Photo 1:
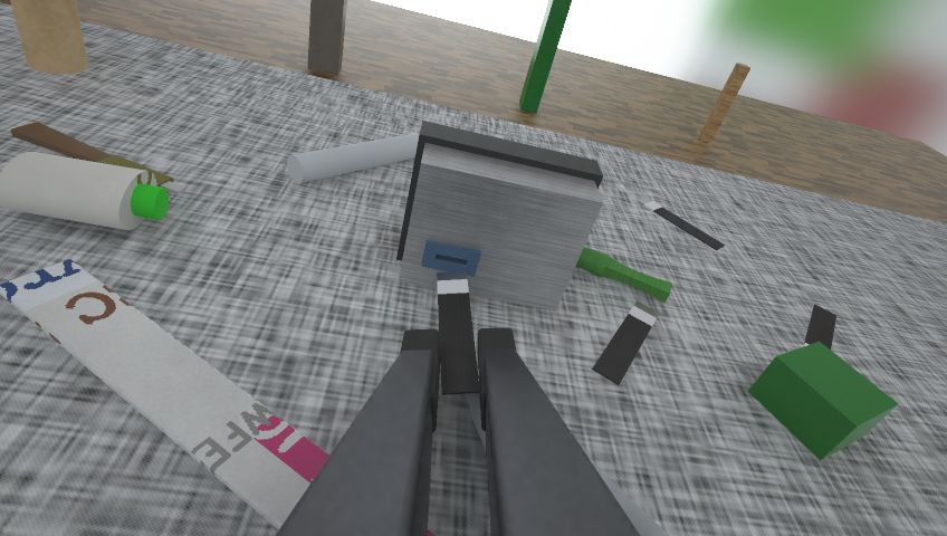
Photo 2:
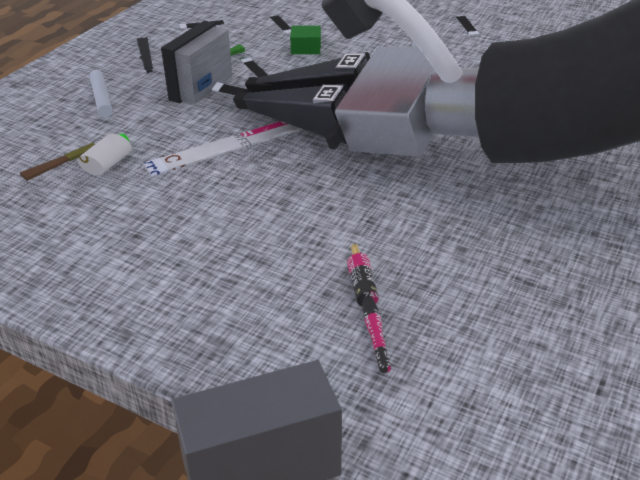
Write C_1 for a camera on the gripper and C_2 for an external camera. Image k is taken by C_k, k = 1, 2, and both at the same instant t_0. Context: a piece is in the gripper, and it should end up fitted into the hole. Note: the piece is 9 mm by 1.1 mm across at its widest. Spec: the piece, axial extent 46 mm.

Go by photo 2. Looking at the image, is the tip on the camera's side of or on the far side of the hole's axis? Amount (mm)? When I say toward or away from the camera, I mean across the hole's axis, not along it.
1.8 mm to the far side

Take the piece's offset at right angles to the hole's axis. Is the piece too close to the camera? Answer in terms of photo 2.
No.
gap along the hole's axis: 3.8 mm
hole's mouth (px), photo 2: (205, 82)
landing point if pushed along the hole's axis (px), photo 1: (452, 265)

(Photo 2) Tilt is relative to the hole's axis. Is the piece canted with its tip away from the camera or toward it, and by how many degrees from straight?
Tip toward the camera, 5°

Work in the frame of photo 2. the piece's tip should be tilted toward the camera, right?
no

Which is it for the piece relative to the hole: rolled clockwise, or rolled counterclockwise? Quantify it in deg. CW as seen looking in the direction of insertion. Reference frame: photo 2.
14° counterclockwise

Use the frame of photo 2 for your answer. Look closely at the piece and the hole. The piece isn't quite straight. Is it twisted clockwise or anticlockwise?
anticlockwise
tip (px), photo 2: (210, 85)
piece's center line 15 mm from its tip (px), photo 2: (226, 88)

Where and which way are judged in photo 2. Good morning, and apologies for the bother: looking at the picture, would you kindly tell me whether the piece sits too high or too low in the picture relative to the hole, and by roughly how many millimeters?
Too low, by 1.3 mm

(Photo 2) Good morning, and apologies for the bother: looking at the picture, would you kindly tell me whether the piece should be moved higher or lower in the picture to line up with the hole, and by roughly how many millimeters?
Higher, by 1.3 mm
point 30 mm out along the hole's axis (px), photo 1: (446, 326)
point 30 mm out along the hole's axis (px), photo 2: (236, 90)
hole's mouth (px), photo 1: (451, 260)
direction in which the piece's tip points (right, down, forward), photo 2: [-0.91, -0.25, 0.32]
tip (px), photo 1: (451, 273)
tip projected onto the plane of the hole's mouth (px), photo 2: (206, 84)
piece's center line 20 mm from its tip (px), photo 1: (455, 318)

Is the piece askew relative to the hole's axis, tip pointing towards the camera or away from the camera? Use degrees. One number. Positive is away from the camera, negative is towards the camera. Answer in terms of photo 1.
-1

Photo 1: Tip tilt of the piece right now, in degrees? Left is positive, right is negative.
+5°

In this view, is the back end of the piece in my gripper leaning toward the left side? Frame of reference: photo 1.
No

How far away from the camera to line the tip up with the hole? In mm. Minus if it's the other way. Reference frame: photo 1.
-2.2
